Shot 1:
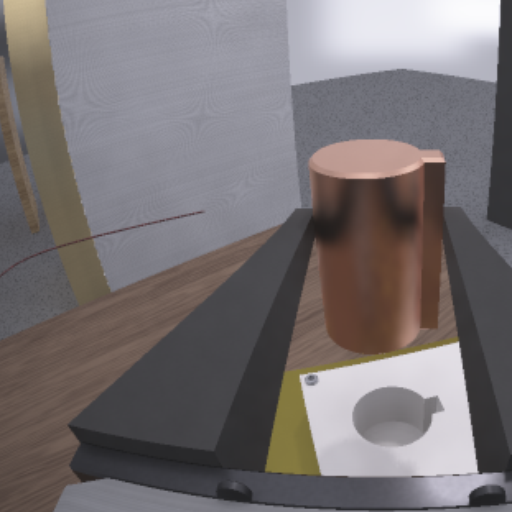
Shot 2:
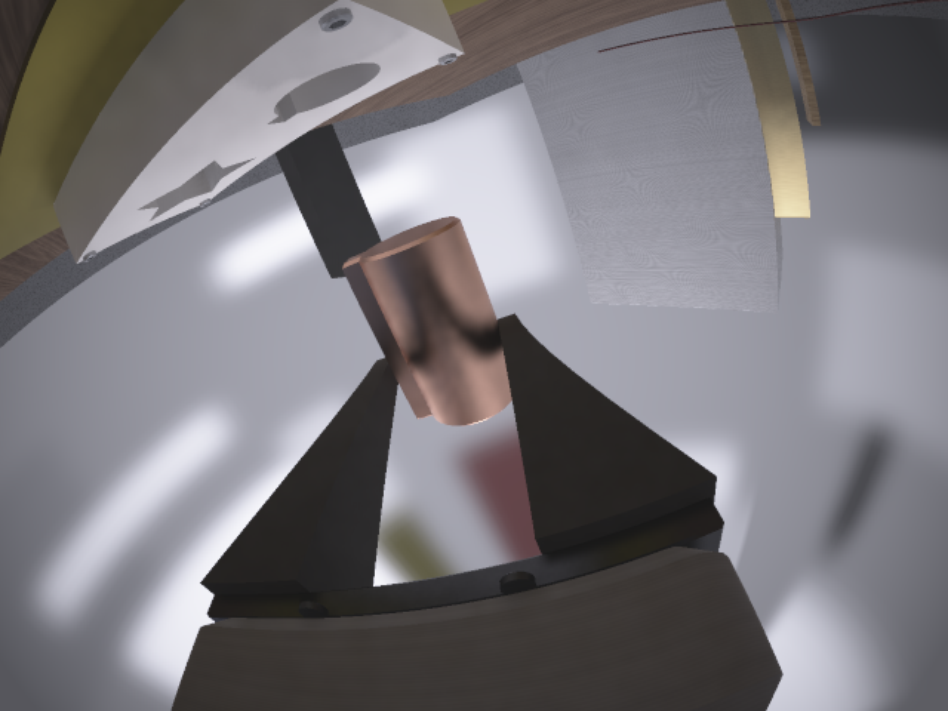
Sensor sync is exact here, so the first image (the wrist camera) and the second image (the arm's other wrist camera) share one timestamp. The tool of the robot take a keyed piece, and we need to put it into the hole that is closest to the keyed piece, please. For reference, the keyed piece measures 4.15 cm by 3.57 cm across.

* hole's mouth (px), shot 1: (392, 415)
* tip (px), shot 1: (373, 324)
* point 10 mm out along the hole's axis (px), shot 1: (391, 401)
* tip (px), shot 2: (407, 235)
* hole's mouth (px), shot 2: (327, 89)
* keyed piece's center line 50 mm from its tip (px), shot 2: (460, 362)
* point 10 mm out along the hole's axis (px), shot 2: (337, 115)
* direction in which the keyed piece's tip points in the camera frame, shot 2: [-0.34, -0.83, -0.44]
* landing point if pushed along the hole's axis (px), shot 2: (343, 80)
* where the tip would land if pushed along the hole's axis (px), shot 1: (378, 417)
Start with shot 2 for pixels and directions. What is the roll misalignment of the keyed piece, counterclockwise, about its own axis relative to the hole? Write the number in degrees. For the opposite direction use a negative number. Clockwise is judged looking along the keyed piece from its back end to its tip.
-17
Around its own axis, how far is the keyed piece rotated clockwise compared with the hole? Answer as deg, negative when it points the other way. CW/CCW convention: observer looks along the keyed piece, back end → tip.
17
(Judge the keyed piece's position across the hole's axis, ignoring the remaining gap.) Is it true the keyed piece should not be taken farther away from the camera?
No
